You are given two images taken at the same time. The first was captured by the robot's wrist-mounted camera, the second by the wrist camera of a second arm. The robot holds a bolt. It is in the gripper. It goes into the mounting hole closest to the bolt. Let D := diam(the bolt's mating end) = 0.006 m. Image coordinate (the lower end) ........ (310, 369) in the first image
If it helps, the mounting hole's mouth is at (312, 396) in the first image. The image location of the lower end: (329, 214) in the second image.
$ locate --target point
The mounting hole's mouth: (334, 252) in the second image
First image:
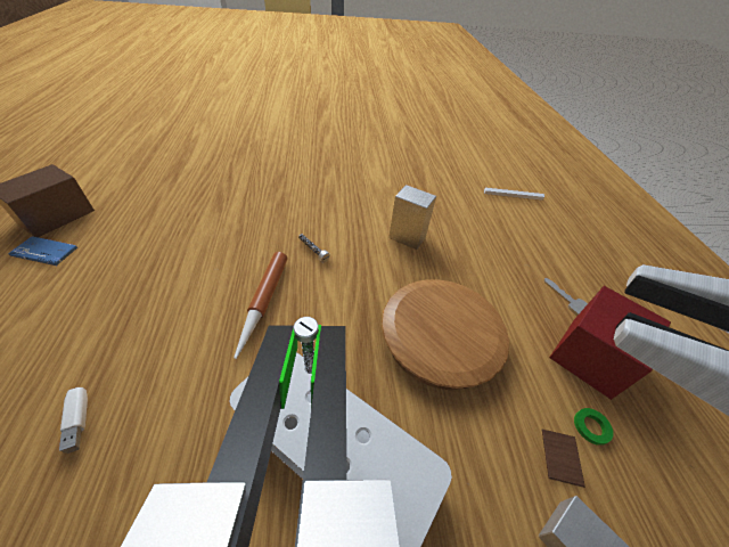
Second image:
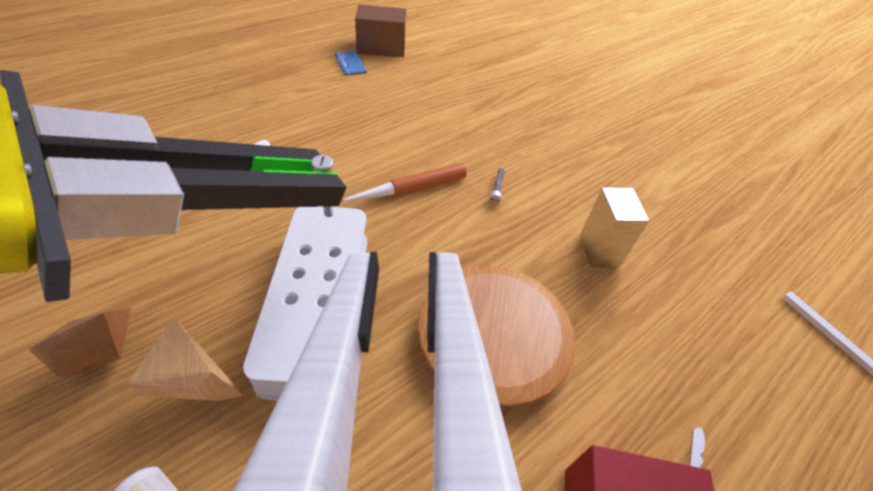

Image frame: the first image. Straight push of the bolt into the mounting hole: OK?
Yes. It's lined up and straight, so push it straight in.
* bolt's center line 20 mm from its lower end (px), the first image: (308, 349)
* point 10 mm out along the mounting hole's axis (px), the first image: (312, 389)
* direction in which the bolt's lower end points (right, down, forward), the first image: [-0.07, 0.68, 0.73]
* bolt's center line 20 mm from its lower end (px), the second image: (325, 189)
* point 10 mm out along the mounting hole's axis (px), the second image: (332, 242)
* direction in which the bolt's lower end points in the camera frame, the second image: [-0.09, 0.65, 0.75]
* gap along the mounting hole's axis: 36 mm
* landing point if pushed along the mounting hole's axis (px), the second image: (334, 252)
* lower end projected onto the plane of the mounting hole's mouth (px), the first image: (313, 396)
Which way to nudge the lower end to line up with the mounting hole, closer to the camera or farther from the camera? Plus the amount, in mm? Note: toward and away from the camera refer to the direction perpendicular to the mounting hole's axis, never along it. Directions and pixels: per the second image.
0 mm
